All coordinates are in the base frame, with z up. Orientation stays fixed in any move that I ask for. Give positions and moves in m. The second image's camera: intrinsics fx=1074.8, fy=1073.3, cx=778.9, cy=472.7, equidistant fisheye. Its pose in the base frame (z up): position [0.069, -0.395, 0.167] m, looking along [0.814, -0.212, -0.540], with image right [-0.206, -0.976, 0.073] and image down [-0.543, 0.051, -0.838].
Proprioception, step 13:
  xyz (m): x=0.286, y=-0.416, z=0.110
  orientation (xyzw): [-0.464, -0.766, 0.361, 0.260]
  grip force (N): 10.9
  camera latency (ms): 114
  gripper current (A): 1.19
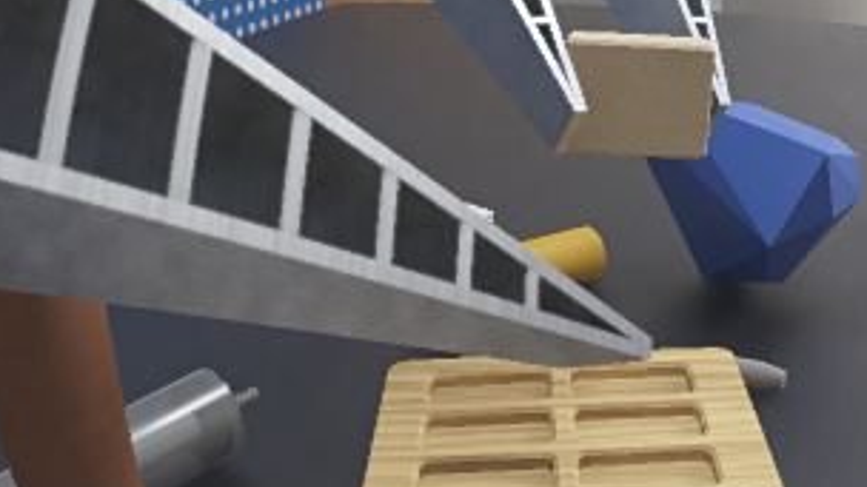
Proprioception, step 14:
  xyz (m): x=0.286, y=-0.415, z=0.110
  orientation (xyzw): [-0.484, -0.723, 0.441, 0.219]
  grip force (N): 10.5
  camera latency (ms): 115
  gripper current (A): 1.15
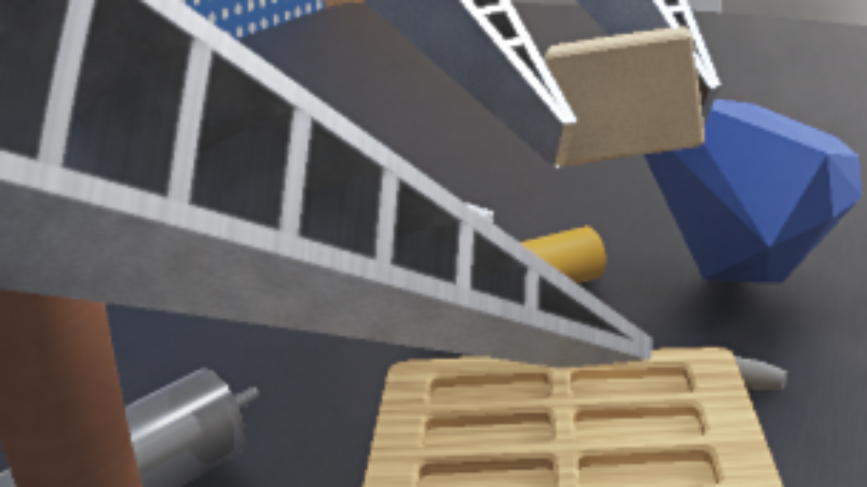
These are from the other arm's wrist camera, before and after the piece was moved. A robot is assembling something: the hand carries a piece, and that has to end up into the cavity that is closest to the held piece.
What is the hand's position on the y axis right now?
-0.415 m
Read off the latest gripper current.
1.15 A
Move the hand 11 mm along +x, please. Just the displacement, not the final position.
x=0.011, y=0.000, z=0.000
